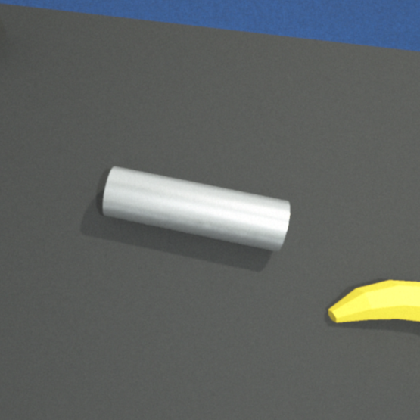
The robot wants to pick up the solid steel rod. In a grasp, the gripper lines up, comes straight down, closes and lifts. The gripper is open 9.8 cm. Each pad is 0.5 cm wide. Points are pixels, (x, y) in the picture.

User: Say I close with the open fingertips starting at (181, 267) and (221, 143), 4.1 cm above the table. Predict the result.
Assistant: The fingers miss it, and close on air.
